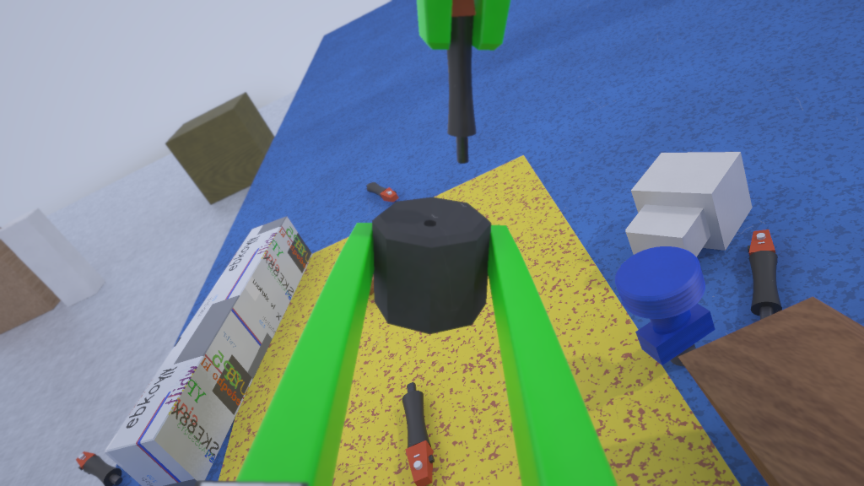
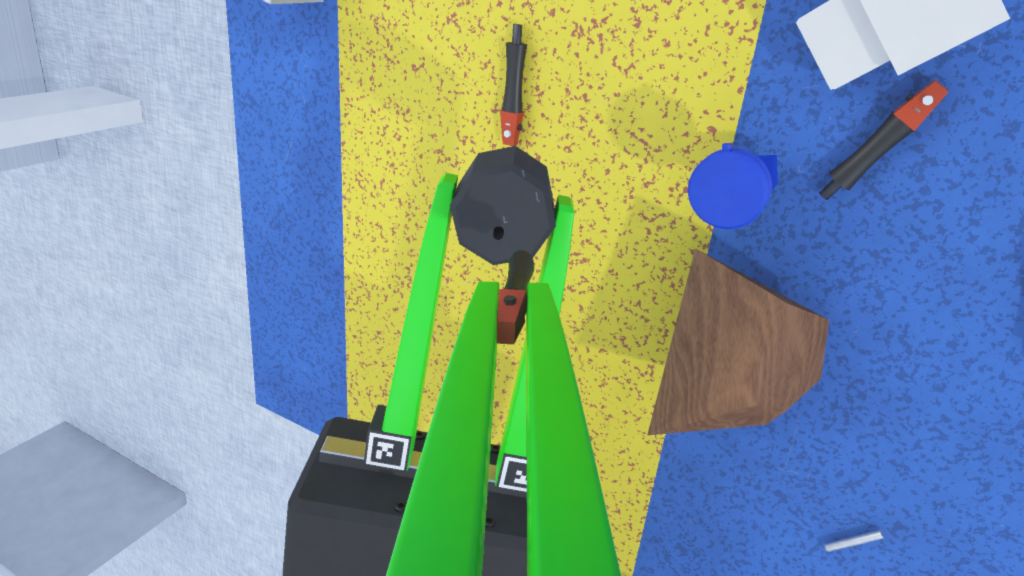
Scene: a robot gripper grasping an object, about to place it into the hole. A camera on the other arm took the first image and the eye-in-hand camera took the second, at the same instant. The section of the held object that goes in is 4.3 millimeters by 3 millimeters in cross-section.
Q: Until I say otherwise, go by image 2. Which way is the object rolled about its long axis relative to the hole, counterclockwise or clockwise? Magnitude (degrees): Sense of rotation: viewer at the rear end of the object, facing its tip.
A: 9° counterclockwise
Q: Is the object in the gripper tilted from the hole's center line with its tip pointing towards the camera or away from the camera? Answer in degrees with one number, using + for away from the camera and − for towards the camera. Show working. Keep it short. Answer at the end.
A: Tip at (523, 257)
50 mm back along its center line: (507, 326)
If it were straight, that would be at (520, 331)
The difference has a component of 3.3 px towards the camera
At about 3.74 px/mm, that's 3.3 / 3.74 = 0.9 mm
Its rear end leans asin(0.9 / 50) = 1° that way, so its tip points away from the camera
So: 1
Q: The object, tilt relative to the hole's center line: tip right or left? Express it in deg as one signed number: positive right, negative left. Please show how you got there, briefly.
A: Tip at (523, 257)
50 mm back along its center line: (507, 326)
If it were straight, that would be at (520, 331)
The difference has a component of 13.7 px left
At about 4.17 px/mm, that's 13.7 / 4.17 = 3.3 mm
Its rear end leans asin(3.3 / 50) = 4° that way, so its tip points right
So: 4
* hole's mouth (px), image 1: (430, 223)
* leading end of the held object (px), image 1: (462, 161)
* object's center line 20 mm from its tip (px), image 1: (460, 87)
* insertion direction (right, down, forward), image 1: [-0.02, 0.91, 0.42]
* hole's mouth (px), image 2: (498, 233)
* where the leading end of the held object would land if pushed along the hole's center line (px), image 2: (524, 237)
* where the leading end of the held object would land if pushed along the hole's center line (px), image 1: (460, 223)
